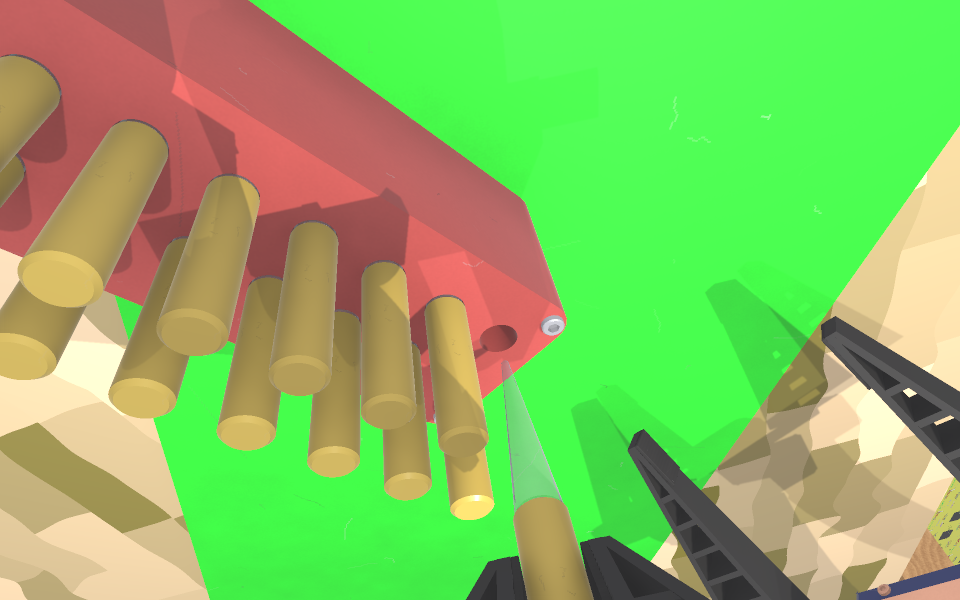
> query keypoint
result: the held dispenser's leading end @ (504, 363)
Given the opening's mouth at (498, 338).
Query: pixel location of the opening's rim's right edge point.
(517, 334)
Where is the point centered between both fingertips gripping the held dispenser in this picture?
(555, 581)
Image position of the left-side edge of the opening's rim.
(479, 342)
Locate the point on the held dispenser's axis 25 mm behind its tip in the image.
(518, 421)
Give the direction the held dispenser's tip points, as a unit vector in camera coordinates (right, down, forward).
[-0.10, -0.48, 0.87]
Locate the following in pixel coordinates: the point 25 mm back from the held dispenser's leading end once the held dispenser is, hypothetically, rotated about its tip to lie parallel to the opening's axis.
(521, 437)
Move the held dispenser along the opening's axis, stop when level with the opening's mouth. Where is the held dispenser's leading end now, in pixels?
(498, 336)
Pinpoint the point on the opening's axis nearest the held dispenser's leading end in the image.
(504, 365)
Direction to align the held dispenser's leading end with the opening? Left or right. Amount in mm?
0 mm
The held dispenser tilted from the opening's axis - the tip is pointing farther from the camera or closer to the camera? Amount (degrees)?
13.6 degrees farther
